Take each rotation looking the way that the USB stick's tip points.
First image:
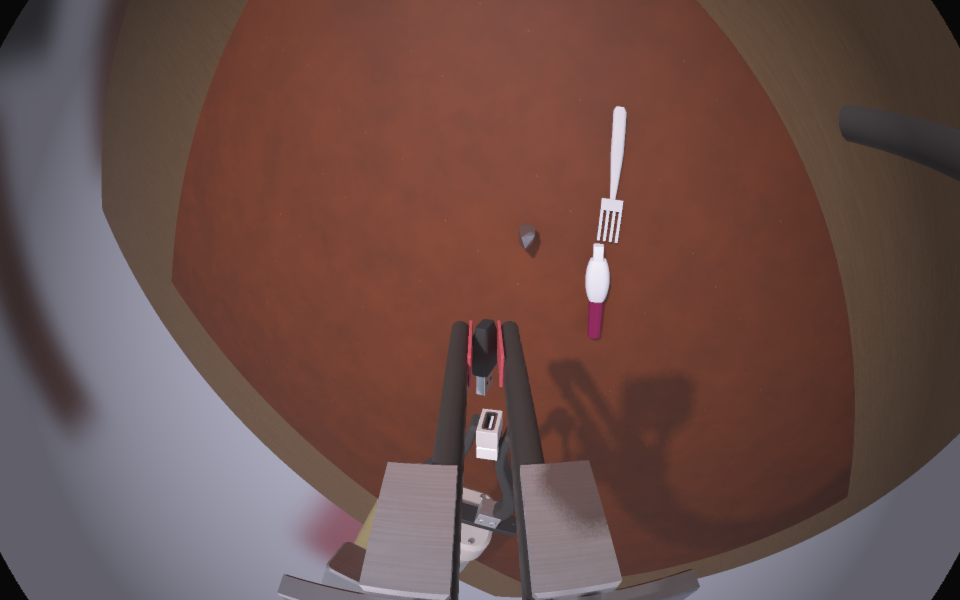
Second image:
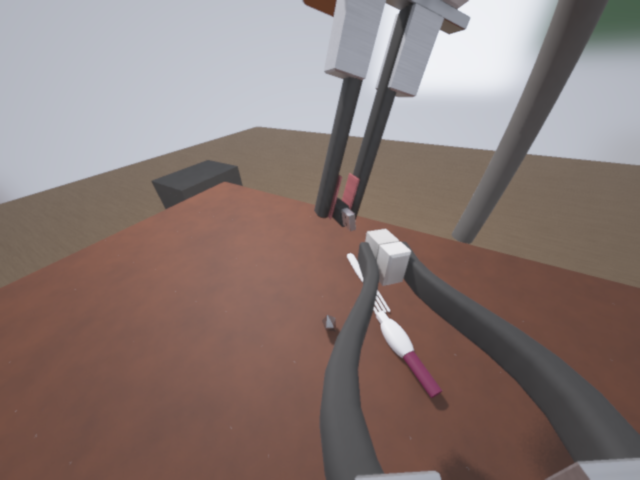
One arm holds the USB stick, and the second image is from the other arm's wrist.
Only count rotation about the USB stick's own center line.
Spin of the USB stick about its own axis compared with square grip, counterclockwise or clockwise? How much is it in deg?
clockwise, 22 degrees
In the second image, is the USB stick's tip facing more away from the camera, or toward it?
toward
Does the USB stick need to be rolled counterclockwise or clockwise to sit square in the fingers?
counterclockwise
